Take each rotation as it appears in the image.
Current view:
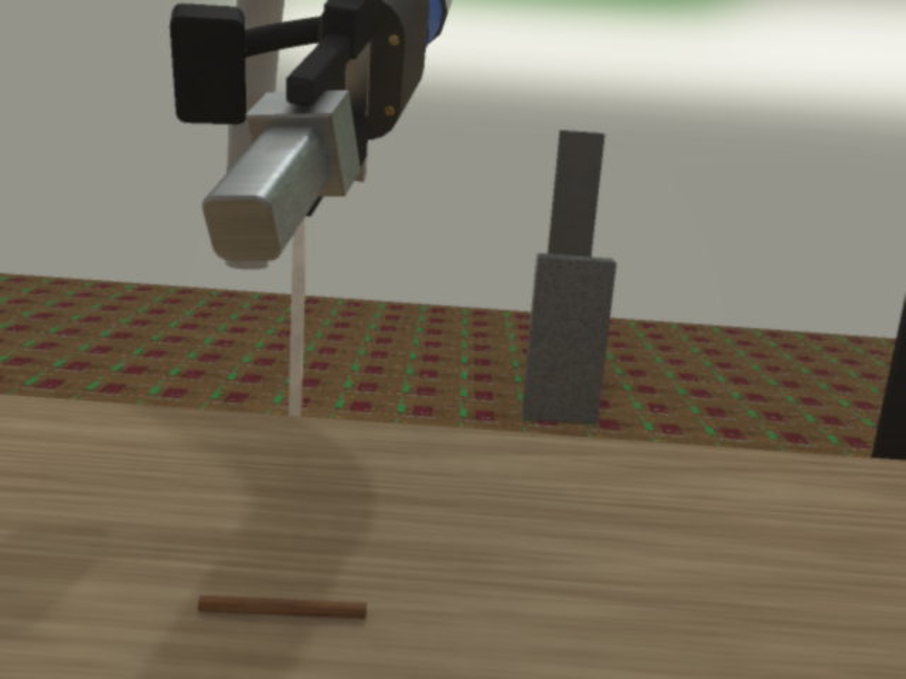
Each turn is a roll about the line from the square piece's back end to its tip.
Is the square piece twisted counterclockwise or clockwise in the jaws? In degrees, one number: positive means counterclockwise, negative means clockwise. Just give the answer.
+11
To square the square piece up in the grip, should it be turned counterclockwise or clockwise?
Clockwise
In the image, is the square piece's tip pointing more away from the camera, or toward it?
Toward
